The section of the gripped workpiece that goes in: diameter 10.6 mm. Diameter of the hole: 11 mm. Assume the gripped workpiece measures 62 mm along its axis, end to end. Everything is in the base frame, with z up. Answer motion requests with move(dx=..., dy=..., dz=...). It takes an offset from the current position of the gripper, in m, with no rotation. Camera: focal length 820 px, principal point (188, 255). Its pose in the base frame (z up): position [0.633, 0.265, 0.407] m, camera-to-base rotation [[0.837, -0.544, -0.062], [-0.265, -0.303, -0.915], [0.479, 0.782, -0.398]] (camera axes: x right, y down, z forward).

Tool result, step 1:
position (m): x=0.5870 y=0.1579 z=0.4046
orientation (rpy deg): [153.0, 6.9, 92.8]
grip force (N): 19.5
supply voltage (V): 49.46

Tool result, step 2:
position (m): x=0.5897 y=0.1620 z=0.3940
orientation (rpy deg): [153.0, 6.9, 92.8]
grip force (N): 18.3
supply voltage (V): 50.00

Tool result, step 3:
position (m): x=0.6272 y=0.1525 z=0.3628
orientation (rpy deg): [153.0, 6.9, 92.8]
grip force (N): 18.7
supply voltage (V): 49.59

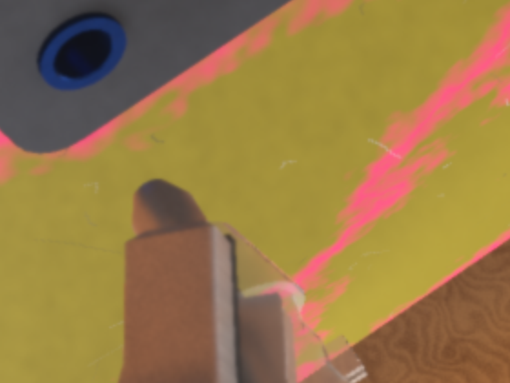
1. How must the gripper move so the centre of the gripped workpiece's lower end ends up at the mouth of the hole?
move(dx=0.0026, dy=-0.0001, dz=-0.0294)
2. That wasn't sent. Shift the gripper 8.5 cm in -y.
move(dx=0.0000, dy=-0.0850, dz=0.0000)
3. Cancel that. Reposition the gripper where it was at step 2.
move(dx=-0.0375, dy=0.0095, dz=0.0312)
